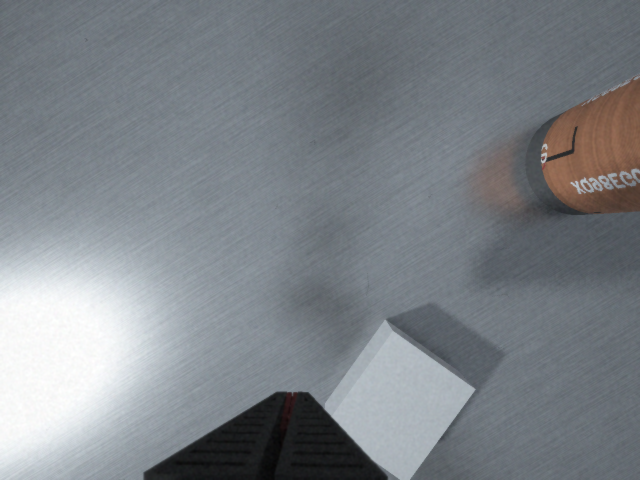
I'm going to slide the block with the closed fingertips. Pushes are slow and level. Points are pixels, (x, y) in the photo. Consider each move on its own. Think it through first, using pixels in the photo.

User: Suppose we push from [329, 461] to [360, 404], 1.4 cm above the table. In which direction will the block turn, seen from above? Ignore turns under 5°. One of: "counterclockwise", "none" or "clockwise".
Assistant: Center of mass: [395, 396]
Looking along the push, its line passes 1.4 cm left of the center of mass.
Pushing on the left turns it clockwise.
Answer: clockwise

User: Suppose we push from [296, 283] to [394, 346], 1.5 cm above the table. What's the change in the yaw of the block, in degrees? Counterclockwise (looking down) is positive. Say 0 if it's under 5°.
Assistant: Center of mass: [395, 396]
Looking along the push, its line passes 2.1 cm left of the center of mass.
Pushing on the left turns it clockwise.
Answer: -22

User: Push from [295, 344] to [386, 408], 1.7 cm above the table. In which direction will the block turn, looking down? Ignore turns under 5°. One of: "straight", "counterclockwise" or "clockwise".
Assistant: Center of mass: [395, 396]
Looking along the push, its line passes 0.6 cm right of the center of mass.
Pushing on the right turns it counterclockwise.
Answer: counterclockwise
